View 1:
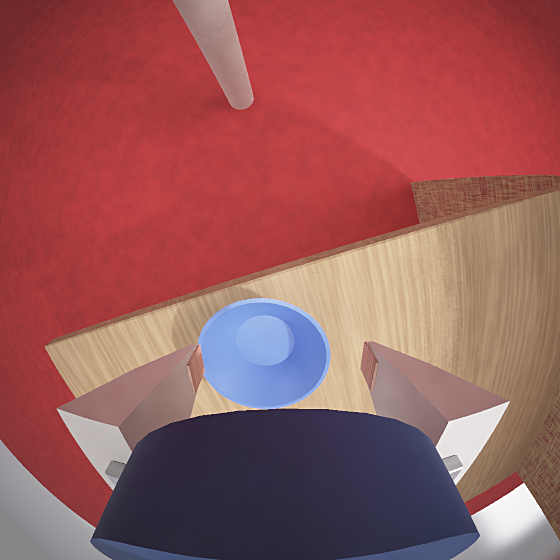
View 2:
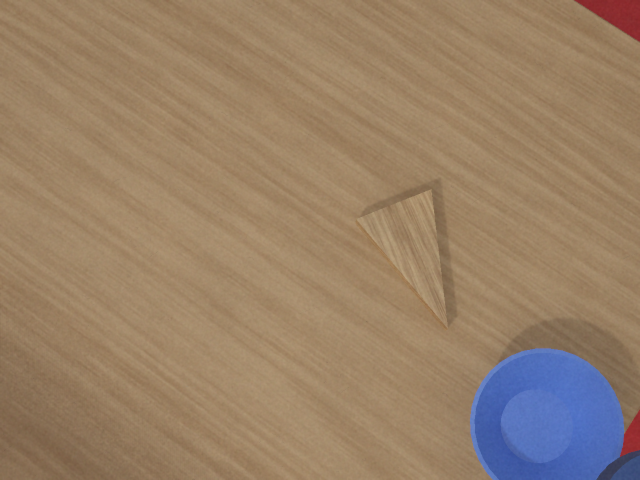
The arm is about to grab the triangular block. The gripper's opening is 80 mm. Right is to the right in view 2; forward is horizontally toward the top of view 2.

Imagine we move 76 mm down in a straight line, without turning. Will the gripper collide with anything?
No.
